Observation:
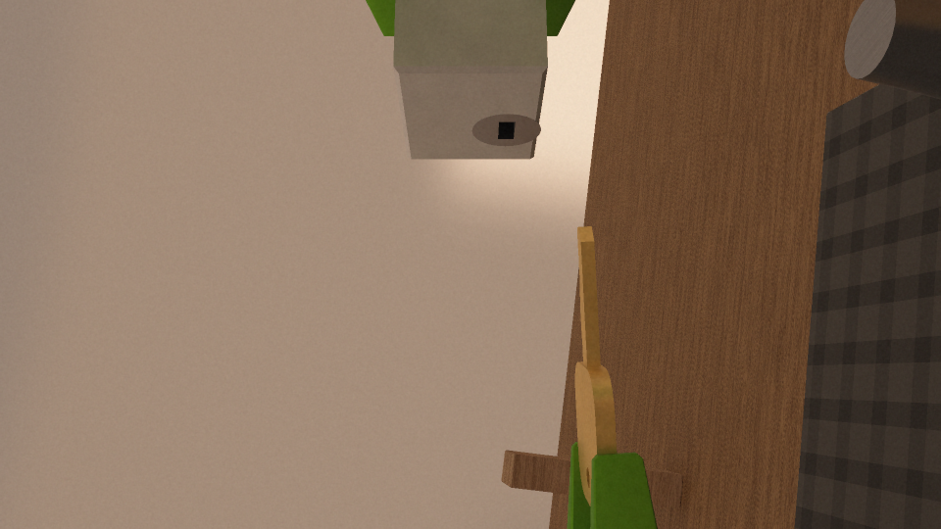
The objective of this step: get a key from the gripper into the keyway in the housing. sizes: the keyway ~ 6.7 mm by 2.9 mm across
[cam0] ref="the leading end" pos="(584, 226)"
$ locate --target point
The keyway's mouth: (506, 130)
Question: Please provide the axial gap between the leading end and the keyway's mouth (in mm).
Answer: 10.7 mm

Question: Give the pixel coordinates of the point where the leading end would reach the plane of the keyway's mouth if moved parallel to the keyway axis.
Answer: (582, 177)

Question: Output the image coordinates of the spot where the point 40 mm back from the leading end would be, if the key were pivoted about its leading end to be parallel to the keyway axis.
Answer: (593, 429)

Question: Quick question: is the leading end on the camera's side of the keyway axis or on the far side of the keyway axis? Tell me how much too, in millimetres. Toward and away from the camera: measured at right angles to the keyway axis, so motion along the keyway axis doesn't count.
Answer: far side, 21.8 mm

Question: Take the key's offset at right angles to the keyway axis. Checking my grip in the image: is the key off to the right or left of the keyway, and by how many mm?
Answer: Right, 14.1 mm

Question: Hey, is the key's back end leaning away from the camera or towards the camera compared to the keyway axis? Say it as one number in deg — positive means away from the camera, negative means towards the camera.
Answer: 19

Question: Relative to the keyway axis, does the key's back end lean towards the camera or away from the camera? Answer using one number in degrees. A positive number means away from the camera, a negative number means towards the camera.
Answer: 19

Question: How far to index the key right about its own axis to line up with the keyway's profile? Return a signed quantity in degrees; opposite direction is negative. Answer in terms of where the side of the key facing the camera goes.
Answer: 0

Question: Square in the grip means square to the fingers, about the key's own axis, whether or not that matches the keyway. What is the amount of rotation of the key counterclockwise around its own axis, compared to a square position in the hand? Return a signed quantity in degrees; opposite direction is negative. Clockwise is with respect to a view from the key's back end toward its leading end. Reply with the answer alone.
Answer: 0
